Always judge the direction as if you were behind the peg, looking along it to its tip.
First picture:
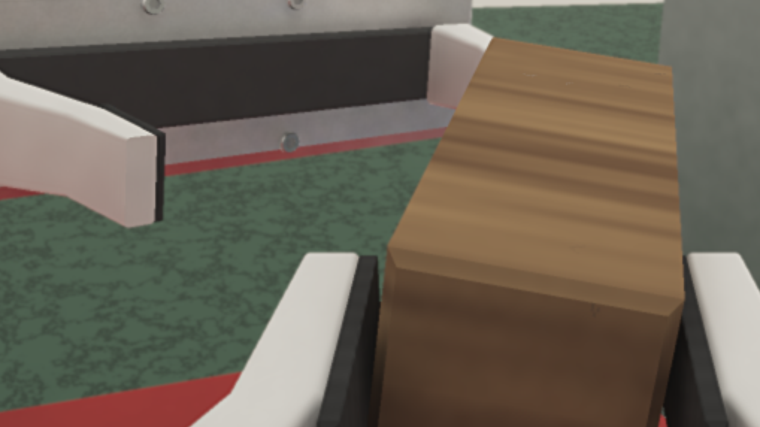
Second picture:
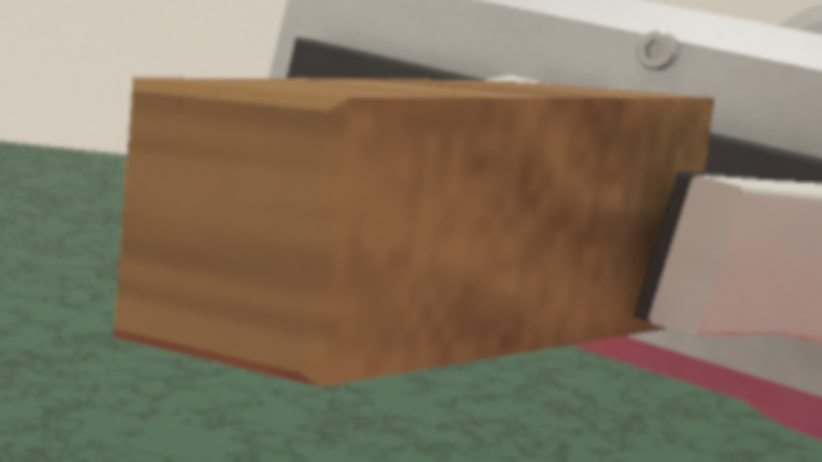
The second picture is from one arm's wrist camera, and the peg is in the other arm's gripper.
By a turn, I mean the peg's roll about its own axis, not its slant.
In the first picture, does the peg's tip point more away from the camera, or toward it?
away
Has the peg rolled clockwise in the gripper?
yes
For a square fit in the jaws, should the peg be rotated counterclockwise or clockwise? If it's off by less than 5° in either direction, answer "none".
counterclockwise
